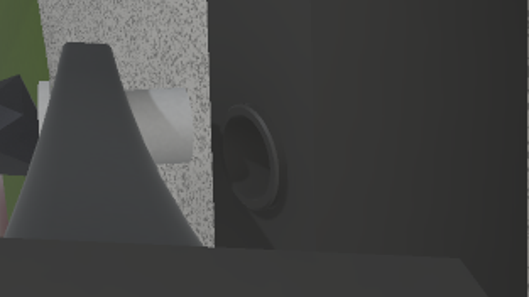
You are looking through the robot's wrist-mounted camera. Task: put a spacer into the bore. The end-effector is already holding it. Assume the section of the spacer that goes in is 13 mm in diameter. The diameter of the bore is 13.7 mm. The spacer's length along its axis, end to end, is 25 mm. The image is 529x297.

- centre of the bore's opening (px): (244, 156)
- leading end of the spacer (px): (185, 124)
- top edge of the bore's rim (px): (236, 114)
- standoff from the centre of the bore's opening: 5.1 mm
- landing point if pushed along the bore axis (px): (211, 121)
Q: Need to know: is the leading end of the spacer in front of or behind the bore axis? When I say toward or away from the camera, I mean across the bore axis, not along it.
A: behind
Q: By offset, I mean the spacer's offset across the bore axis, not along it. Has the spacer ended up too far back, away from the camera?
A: Yes
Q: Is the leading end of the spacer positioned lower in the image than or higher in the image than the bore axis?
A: higher
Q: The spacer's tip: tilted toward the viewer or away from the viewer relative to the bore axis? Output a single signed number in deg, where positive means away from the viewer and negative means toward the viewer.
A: -15
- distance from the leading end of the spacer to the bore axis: 11.2 mm
